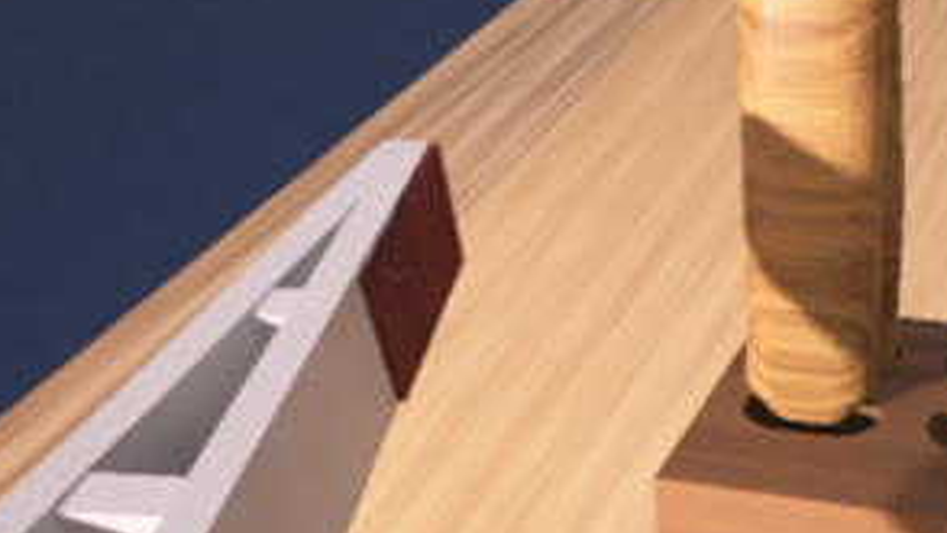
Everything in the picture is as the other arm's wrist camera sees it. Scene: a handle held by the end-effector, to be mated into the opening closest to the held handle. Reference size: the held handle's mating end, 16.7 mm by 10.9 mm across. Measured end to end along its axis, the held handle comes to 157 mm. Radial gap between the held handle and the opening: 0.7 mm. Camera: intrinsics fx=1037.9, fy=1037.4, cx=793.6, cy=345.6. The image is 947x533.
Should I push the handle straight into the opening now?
Yes. It's lined up and straight, so guide it straight in.

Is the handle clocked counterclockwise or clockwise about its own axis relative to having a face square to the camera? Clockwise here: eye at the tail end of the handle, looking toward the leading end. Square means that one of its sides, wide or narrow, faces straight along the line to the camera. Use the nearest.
Clockwise
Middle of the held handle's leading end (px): (812, 408)
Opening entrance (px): (811, 409)
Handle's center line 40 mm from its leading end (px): (813, 98)
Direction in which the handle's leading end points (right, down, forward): [0.00, 0.90, 0.44]

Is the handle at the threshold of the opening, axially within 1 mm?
Yes
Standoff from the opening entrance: 0.2 mm
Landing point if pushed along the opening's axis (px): (812, 409)
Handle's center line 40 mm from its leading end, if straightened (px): (816, 98)
